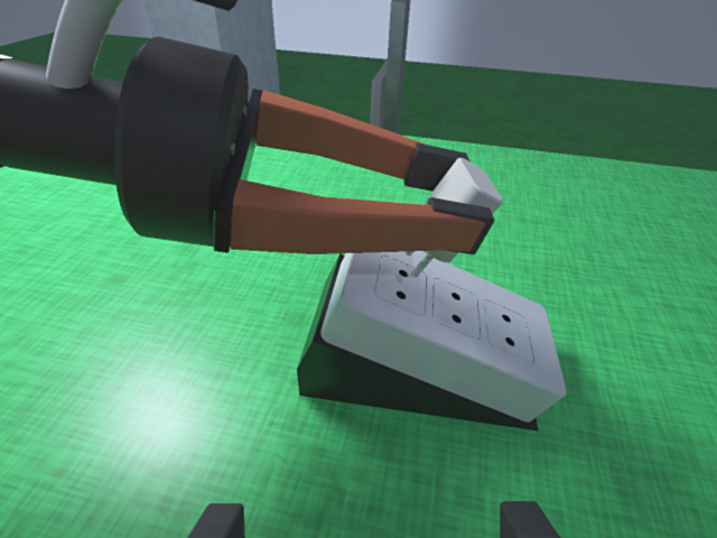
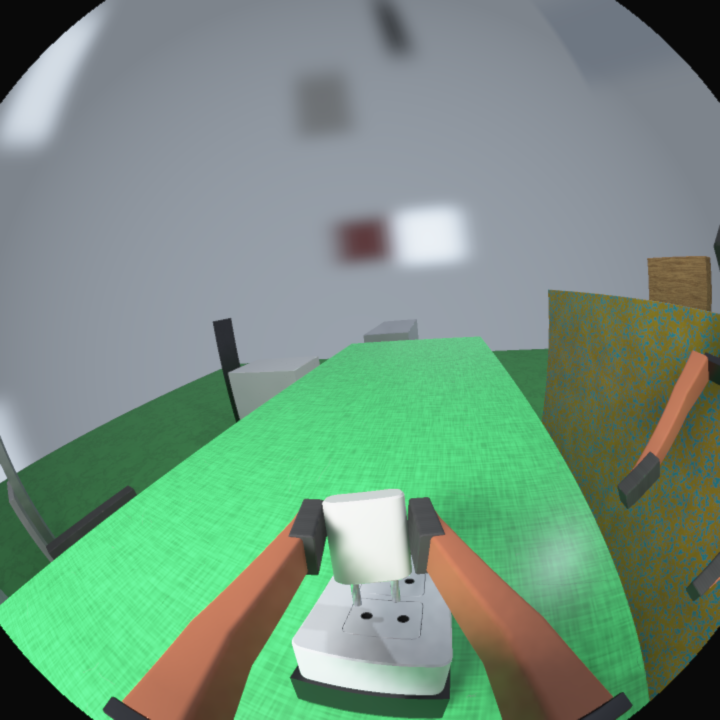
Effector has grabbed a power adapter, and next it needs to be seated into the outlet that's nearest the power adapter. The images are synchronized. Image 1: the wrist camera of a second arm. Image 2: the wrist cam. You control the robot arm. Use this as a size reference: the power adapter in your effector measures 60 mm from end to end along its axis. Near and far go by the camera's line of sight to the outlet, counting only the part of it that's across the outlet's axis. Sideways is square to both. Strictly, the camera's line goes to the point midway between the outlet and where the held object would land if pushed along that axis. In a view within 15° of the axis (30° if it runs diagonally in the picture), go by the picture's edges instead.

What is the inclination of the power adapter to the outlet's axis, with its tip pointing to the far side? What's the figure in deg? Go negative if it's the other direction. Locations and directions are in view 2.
-8
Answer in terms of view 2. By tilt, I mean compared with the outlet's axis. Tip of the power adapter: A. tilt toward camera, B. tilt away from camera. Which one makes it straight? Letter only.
B
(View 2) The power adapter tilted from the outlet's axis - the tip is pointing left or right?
right
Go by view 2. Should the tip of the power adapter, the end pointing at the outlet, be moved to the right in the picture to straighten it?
No
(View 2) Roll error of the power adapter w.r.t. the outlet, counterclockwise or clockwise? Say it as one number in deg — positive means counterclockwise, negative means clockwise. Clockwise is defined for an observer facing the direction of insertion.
13
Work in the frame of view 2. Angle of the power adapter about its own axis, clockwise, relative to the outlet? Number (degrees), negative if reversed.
-13
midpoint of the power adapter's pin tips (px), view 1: [410, 264]
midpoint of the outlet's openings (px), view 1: [402, 283]
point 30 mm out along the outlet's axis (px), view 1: [427, 246]
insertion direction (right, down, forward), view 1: [-0.39, 0.68, 0.62]
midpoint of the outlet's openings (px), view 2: [384, 617]
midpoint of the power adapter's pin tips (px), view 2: [377, 603]
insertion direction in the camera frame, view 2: [0.04, 0.99, -0.11]
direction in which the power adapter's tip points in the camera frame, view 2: [0.12, 0.96, -0.25]
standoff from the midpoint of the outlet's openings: 1.23 cm
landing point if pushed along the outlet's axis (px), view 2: [377, 618]
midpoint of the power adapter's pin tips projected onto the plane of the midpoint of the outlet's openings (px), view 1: [400, 279]
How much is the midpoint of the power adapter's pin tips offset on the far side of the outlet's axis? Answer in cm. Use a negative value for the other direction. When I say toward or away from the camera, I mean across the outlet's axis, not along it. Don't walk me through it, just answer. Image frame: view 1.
0.31
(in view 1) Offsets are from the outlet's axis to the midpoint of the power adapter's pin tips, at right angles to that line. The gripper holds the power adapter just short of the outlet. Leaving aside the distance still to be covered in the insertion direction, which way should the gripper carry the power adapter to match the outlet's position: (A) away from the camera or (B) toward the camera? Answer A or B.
B
